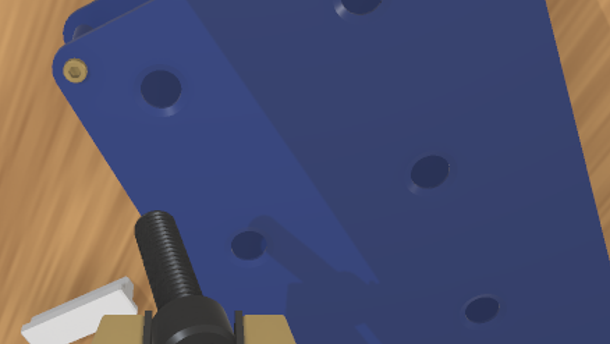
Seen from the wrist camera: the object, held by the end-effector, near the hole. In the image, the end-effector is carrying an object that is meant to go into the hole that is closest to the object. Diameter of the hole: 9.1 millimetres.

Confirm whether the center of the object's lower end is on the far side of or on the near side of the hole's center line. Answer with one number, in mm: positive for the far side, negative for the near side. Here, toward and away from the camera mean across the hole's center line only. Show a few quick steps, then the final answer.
Tip at (154, 227), hole at (160, 91)
Gap along the axis ≈ 48.0 mm
Pushed straight in, it lands at (162, 109)
Its miss has a component of 18.5 px to the far side
Scale that way ≈ 4.16 px/mm
Offset = 18.5 / 4.16 = 4.4 mm
Final answer: +4.4
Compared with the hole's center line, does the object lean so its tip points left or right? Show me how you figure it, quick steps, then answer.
Tip at (154, 227)
30 mm back along its center line: (190, 332)
If it were straight, that would be at (147, 336)
The difference has a component of 42.0 px right
At about 6.5 px/mm, that's 42.0 / 6.5 = 6.5 mm
Its tail end leans asin(6.5 / 30) = 13° that way, so its tip points left
Final answer: left
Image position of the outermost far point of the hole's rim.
(159, 110)
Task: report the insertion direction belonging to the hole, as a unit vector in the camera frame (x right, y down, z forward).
[0.00, -0.62, 0.78]
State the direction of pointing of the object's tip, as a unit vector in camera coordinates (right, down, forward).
[-0.22, -0.60, 0.77]
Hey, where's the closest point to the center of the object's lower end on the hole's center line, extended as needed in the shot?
(152, 206)
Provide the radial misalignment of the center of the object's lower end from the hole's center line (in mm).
4.5 mm
